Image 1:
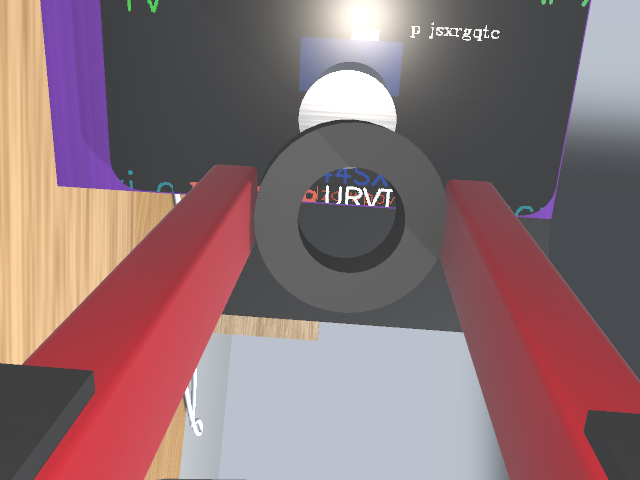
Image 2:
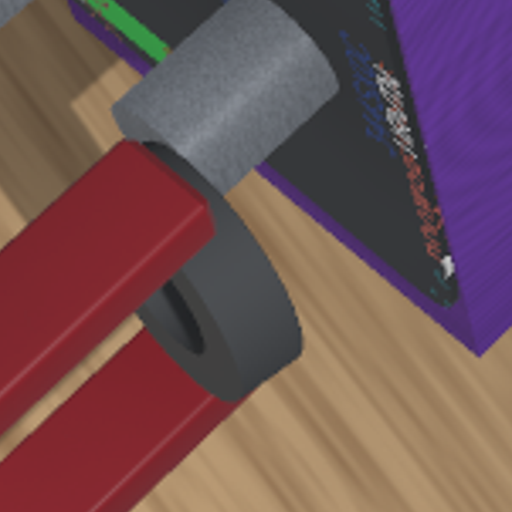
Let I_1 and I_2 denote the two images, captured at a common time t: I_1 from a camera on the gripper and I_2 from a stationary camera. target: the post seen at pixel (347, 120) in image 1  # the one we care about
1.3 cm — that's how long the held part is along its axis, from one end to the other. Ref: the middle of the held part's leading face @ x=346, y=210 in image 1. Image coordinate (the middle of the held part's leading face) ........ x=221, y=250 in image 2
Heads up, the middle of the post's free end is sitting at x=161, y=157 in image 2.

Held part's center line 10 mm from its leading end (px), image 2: x=173, y=283
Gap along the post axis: 6 mm
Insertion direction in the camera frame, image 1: [0.06, -0.33, 0.94]
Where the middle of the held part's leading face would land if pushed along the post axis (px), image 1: x=347, y=203

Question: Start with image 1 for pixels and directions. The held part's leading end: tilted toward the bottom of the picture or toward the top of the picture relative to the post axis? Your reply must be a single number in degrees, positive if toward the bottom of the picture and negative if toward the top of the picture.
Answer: 5.4

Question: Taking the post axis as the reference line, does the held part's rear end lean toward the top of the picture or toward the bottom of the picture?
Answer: Up
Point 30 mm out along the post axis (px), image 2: x=31, y=275

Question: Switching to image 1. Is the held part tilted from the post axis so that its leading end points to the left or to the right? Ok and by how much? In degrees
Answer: 6.5° left

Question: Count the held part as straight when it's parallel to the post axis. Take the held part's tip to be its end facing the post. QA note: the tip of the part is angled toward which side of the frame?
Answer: Left
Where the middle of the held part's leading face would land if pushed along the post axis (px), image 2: x=246, y=227
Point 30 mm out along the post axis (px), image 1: x=343, y=143
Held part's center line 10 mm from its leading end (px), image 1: x=350, y=218

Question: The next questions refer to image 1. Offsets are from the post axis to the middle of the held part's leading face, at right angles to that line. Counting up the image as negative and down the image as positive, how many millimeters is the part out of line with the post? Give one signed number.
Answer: +21 mm

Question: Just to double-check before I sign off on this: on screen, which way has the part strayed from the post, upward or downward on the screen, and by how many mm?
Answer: Downward, 21 mm

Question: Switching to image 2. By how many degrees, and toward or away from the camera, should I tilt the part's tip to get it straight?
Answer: 3.0 degrees, toward the camera.

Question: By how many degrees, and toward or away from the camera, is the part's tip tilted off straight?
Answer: 3.0 degrees, away from the camera.

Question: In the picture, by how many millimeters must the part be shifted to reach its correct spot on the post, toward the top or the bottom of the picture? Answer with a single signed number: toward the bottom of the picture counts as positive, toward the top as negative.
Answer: -18 mm

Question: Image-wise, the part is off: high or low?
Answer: Low
